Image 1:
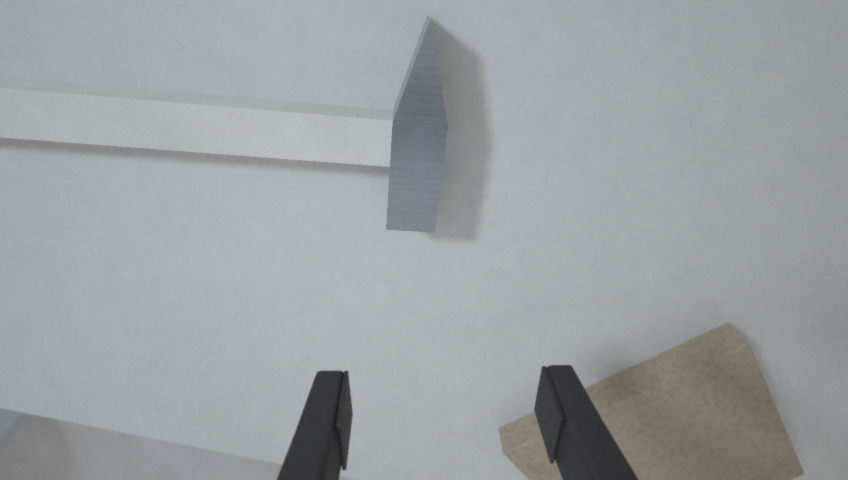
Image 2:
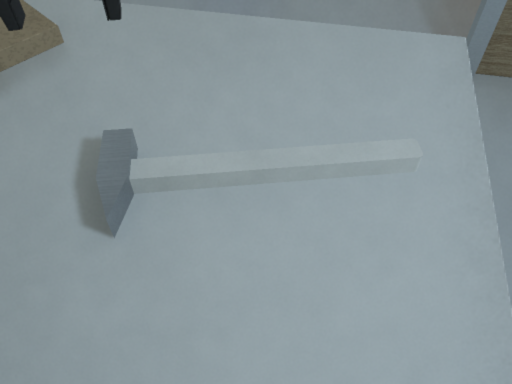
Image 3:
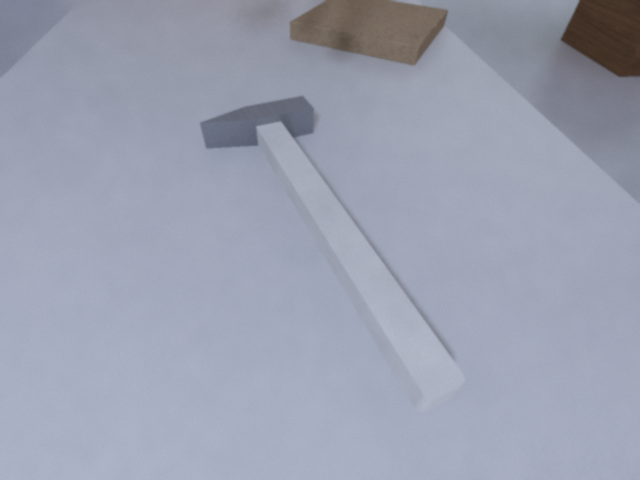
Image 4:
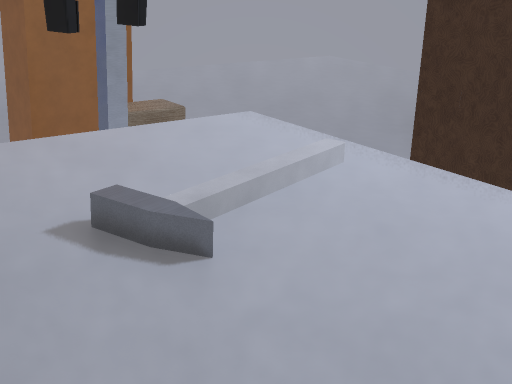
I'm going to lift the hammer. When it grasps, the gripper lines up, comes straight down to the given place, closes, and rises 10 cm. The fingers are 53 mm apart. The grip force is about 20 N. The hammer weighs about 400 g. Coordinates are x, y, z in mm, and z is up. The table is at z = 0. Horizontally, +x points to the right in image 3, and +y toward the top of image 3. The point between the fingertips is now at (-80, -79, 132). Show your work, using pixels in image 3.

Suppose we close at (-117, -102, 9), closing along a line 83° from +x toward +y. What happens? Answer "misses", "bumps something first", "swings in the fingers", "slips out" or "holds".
Open fingertips: (243, 145) and (259, 113)
Their height above the table: 9 mm
Way in: clear.
The fingers overlap it by 16 mm from their tips.
Width at the pads: 33 mm
Once gripped, the pads press on it about 5° from head-on.
Weight: about 400 g
Center of mass: (275, 134), 24 mm horizontally from the middle of where it's gripped
The pads can hold that.
Answer: holds
